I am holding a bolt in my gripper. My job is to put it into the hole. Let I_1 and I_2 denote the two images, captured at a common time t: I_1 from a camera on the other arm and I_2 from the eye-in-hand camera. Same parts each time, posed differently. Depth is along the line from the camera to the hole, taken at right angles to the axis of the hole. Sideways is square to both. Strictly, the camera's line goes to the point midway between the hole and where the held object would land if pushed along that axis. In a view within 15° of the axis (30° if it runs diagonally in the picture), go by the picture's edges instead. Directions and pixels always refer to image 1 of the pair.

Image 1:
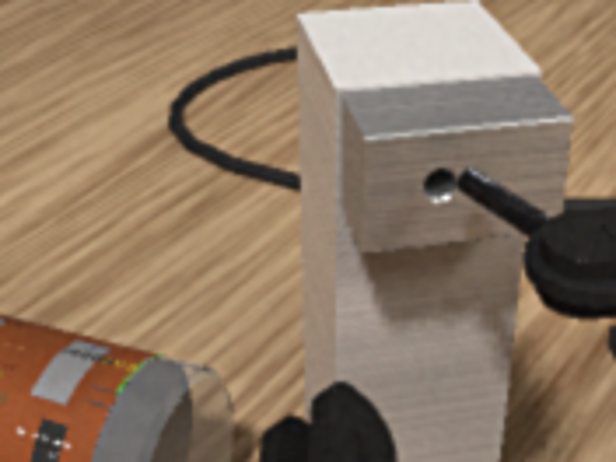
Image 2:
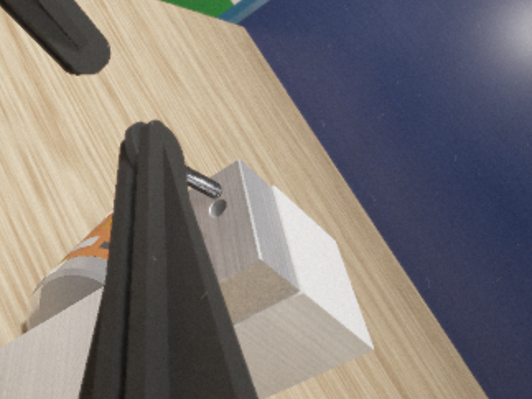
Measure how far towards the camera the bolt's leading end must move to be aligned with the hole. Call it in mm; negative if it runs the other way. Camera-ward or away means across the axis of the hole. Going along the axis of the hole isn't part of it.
-2.8
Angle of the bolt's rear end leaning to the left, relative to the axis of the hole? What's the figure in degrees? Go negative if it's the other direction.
-17

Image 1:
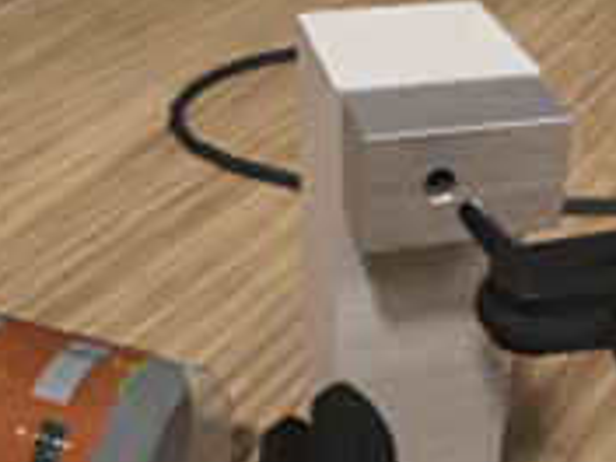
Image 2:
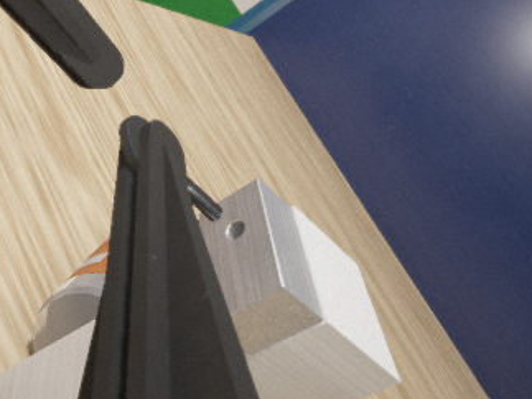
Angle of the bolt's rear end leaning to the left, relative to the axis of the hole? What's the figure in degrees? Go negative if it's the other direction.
-4
